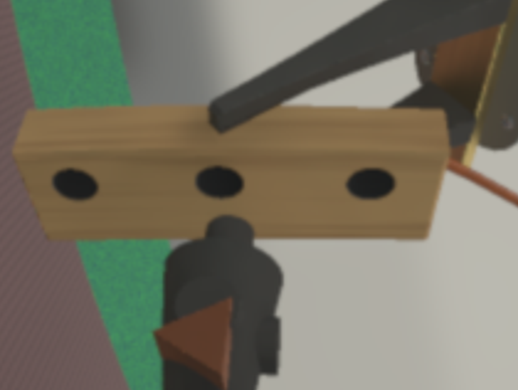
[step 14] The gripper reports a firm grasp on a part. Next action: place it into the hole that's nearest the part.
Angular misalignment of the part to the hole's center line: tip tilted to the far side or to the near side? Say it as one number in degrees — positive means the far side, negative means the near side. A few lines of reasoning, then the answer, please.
Tip at [230, 230]
30 mm back along its center line: [213, 346]
If it were straight, that would be at [223, 348]
The difference has a component of 1.0 px to the near side
At about 2.33 px/mm, that's 1.0 / 2.33 = 0.4 mm
Its tail end leans asin(0.4 / 30) = 1° that way, so its tip points to the far side
Final answer: 1
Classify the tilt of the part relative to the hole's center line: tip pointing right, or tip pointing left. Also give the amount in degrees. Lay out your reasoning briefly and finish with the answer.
Tip at [230, 230]
30 mm back along its center line: [213, 346]
If it were straight, that would be at [223, 348]
The difference has a component of 9.5 px left
At about 4.87 px/mm, that's 9.5 / 4.87 = 2.0 mm
Its tail end leans asin(2.0 / 30) = 4° that way, so its tip points right
Final answer: Right, 4 deg
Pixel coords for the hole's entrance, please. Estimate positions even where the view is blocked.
[219, 183]
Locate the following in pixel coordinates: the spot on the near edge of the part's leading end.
[232, 215]
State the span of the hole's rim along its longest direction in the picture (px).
48 px
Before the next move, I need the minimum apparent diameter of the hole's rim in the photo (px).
32 px
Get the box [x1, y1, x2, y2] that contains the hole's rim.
[195, 166, 243, 198]
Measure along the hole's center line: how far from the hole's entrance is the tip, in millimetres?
15.5 mm
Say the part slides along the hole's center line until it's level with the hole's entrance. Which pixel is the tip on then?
[235, 178]
